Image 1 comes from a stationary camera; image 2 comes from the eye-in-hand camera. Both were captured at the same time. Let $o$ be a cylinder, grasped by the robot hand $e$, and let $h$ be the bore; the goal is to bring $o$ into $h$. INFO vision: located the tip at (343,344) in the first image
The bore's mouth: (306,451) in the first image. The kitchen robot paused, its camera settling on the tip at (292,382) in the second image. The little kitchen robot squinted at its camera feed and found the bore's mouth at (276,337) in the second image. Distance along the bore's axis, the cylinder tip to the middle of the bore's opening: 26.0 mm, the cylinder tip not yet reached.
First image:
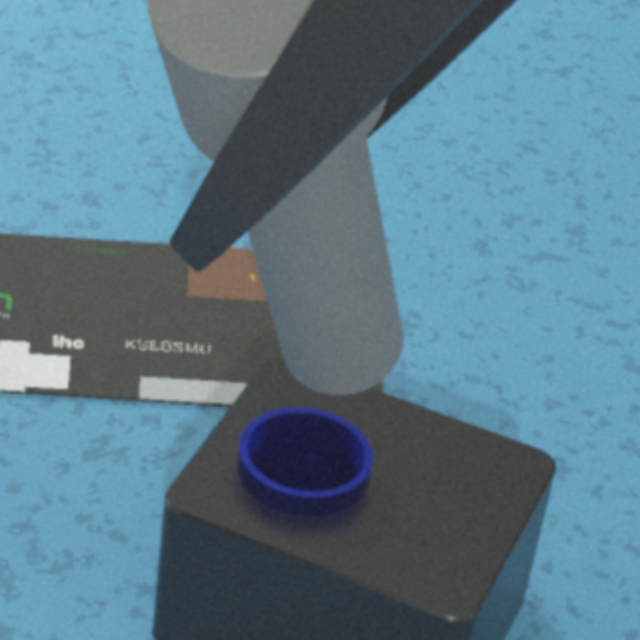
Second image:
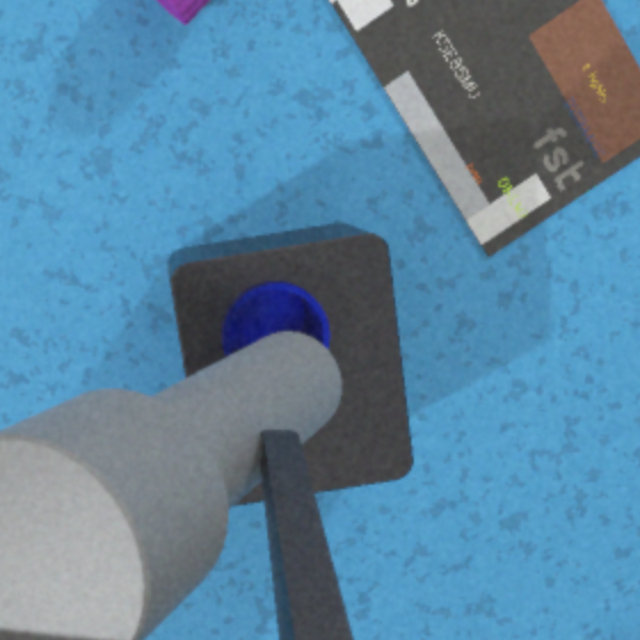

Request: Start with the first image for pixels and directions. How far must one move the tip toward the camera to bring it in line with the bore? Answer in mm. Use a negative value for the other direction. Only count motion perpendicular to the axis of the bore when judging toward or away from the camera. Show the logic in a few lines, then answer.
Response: The first image: tip at (343,344), bore at (306,451)
The second image: tip at (292,382), bore at (276,337)
Let g be the gap along the axis, d the offset away from the first image's camera, and s the offset to the right in the first image
s ≈ 3.5 mm
In the first image it looks 18.3 mm out along the axis: 0.75 g + 0.66 d = 18.3
In the second image it looks -2.4 mm across the axis (right is positive): 0.99 d - 0.14 s = -2.4
Solving: g = 26.1 mm, d = -1.9 mm
Final answer: -1.9
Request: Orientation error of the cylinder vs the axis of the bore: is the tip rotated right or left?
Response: right
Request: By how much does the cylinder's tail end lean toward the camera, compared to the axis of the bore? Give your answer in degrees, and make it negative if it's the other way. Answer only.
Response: 23
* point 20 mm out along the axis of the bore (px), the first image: (318,362)
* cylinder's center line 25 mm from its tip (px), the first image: (324,266)
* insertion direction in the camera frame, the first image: [-0.05, 0.78, 0.62]
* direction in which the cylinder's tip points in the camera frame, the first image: [0.21, 0.50, 0.84]
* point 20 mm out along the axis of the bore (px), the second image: (289,355)
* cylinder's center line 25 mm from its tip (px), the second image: (247,413)
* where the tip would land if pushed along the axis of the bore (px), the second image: (275,355)
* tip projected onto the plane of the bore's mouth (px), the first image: (325,461)
